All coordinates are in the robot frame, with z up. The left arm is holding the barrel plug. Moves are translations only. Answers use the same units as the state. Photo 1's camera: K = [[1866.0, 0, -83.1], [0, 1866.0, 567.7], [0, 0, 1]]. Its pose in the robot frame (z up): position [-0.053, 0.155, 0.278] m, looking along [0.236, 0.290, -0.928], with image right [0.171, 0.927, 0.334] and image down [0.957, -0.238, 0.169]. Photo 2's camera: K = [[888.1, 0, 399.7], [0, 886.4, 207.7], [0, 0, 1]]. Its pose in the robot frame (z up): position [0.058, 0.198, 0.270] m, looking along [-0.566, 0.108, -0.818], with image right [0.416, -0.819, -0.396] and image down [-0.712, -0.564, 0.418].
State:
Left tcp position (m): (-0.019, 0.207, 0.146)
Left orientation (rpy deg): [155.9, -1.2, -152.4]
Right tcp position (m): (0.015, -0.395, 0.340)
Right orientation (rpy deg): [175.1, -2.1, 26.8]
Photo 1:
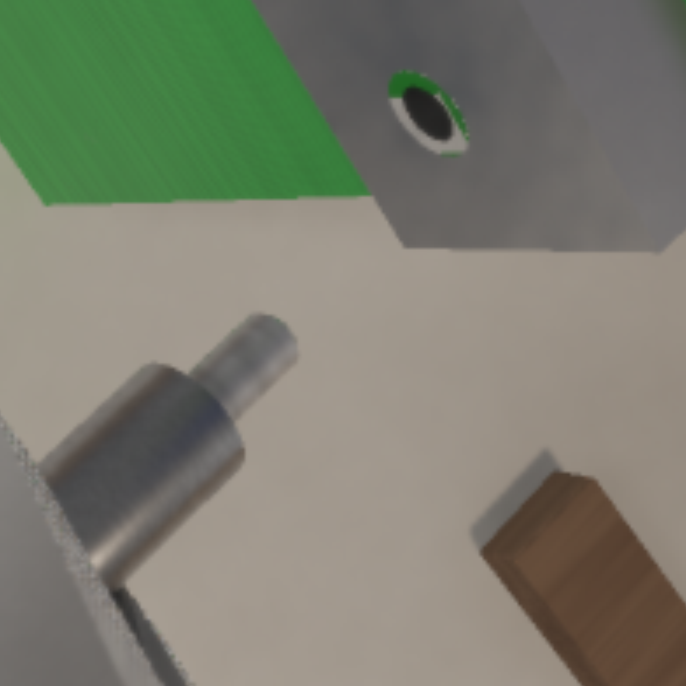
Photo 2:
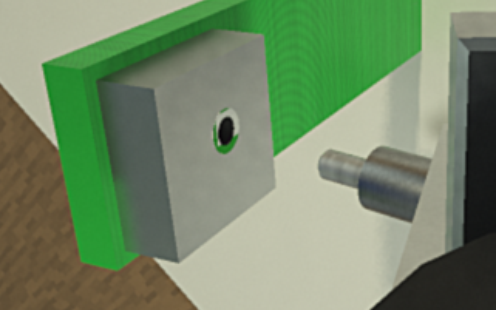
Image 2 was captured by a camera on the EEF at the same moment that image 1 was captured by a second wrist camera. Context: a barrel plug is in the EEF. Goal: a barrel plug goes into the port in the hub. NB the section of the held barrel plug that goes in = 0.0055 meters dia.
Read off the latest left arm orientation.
[155.9, -1.2, -152.4]
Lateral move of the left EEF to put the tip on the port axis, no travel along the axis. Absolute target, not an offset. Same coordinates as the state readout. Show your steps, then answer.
Now at (-0.019, 0.207, 0.146)
Move by (-0.002, -0.001, -0.010)
x: -0.019 - 0.002 = -0.021
y: 0.207 - 0.001 = 0.206
z: 0.146 - 0.010 = 0.136
=> (-0.021, 0.206, 0.136)
